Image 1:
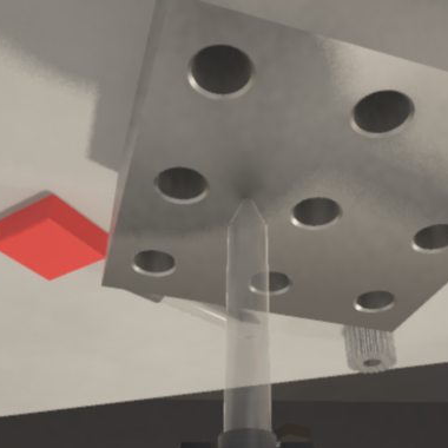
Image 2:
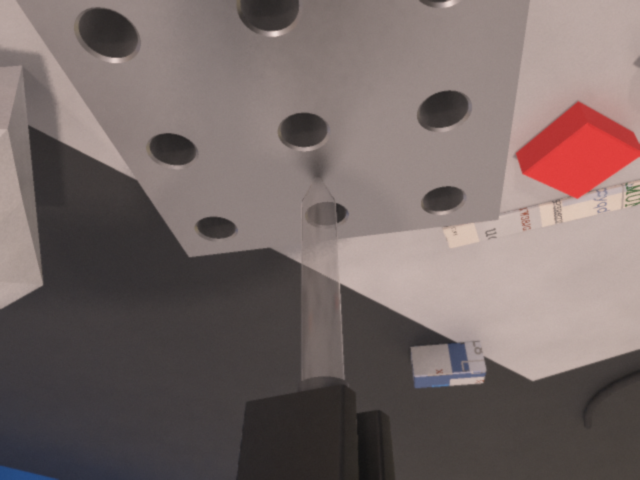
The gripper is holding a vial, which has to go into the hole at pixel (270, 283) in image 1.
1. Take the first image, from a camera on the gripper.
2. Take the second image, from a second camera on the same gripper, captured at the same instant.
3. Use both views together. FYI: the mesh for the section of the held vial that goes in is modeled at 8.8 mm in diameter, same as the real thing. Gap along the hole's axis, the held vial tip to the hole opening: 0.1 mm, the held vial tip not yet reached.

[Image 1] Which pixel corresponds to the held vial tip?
(247, 201)
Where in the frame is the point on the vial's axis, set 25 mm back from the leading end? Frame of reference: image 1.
(247, 293)
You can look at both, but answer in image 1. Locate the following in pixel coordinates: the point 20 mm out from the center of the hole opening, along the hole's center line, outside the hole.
(271, 347)
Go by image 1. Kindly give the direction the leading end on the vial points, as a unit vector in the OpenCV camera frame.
[0.00, -0.84, 0.55]
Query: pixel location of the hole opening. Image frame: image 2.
(444, 112)
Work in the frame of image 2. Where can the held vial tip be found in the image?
(317, 180)
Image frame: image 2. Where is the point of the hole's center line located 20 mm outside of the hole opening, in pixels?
(458, 177)
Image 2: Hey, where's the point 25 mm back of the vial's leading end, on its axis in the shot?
(319, 259)
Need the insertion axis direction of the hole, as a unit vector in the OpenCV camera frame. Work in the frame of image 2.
[-0.02, -0.82, 0.58]
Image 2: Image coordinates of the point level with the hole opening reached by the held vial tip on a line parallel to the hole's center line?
(317, 179)
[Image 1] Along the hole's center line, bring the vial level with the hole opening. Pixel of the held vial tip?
(247, 200)
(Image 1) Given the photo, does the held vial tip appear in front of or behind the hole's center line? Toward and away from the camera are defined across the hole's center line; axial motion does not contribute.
in front
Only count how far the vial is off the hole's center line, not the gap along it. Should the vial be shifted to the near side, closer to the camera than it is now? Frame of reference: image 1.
No
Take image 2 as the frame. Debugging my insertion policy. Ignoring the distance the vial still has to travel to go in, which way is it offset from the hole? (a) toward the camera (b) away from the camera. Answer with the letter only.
b
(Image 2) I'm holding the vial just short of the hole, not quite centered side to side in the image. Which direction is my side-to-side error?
Leftward.
